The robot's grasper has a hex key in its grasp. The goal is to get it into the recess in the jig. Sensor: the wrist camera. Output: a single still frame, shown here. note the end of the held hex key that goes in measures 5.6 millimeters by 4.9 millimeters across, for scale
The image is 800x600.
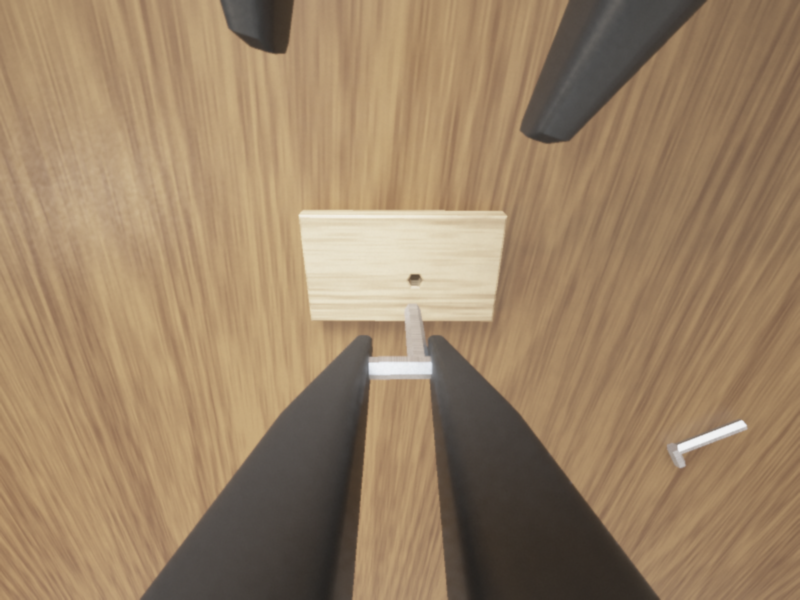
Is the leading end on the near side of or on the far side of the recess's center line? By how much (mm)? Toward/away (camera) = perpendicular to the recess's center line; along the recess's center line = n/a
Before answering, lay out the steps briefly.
Leading end at [412, 309], recess at [415, 280]
Gap along the axis ≈ 23.9 mm
Pushed straight in, it lands at [410, 280]
Its miss has a component of 0.5 px to the near side
Scale that way ≈ 2.28 px/mm
Offset = 0.5 / 2.28 = 0.2 mm
=> 0.2 mm to the near side

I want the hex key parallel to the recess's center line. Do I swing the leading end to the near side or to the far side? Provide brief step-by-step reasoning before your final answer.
If it were straight, the hex key would be seen about 29° from end-on
It's seen about 24° from end-on
Its tail end leans 29 - 24 = 5° to the near side, so its leading end points to the far side
=> near side

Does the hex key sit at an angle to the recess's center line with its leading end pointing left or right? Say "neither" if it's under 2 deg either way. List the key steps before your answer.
Leading end at [412, 309]
30 mm back along its center line: [417, 355]
If it were straight, that would be at [416, 363]
The difference has a component of 2.1 px right
At about 3.73 px/mm, that's 2.1 / 3.73 = 0.6 mm
Its tail end leans asin(0.6 / 30) = 1° that way, so its leading end points left
=> neither

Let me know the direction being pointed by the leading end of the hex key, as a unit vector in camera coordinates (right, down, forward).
[-0.02, -0.38, 0.92]

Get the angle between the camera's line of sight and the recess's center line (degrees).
24

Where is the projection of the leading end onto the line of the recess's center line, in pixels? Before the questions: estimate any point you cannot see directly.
[418, 309]
